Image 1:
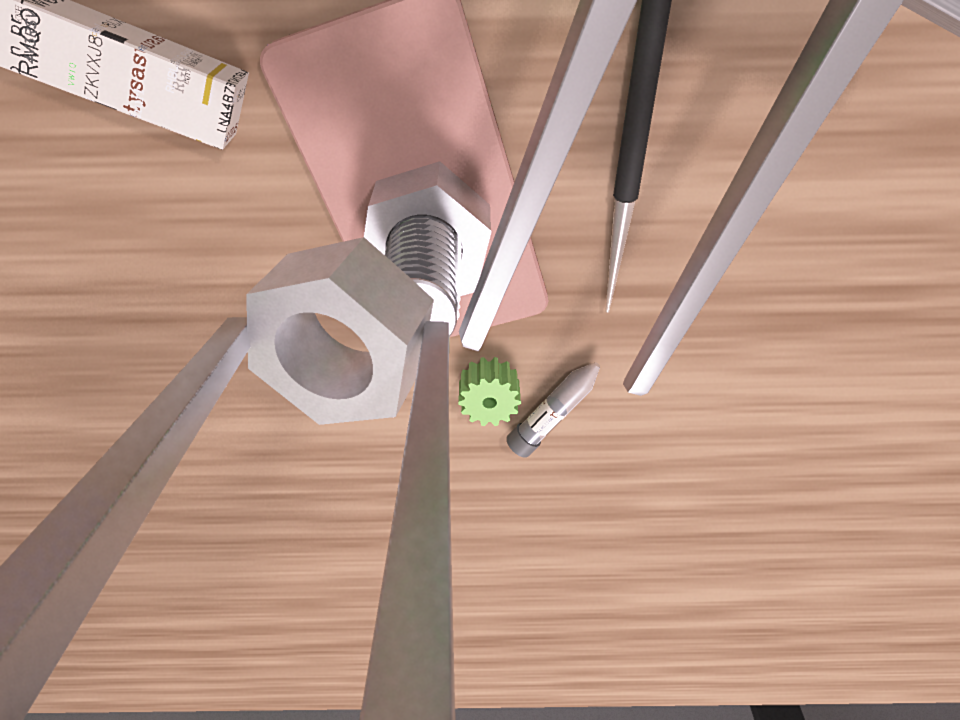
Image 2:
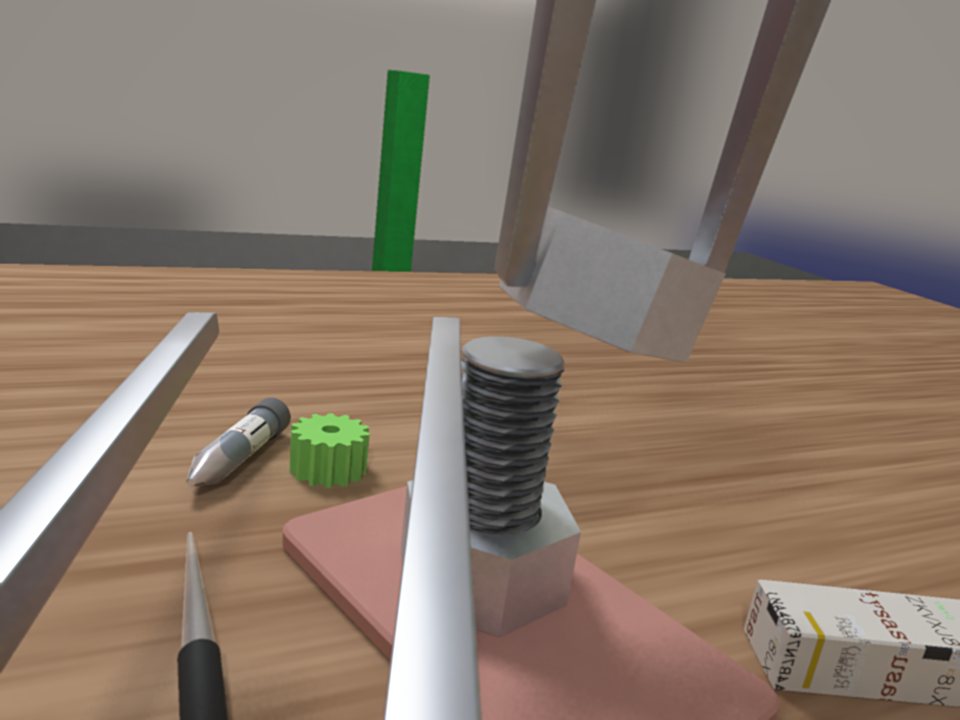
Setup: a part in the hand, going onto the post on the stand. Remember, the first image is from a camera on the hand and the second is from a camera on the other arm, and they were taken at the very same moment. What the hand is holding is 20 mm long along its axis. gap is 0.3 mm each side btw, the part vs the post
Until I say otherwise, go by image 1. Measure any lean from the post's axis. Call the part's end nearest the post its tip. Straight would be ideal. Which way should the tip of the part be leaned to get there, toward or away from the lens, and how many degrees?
Away from the lens, 4°

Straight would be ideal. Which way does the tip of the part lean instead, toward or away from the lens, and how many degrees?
Toward the lens, 4°

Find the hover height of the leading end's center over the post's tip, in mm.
9

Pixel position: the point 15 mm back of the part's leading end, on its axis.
[333, 344]

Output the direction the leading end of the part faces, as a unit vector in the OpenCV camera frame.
[0.25, -0.57, 0.78]

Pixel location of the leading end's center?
[357, 312]

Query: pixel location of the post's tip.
[415, 317]

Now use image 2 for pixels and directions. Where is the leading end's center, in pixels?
[589, 324]

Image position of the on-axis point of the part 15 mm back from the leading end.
[615, 259]

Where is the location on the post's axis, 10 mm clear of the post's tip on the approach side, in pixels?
[520, 309]

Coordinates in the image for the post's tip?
[513, 352]

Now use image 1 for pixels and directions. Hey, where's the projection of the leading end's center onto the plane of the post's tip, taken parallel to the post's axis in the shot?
[362, 294]

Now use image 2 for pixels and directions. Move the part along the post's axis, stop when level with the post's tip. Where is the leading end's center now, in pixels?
[582, 362]

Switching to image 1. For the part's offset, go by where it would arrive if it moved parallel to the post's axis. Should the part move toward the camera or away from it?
away
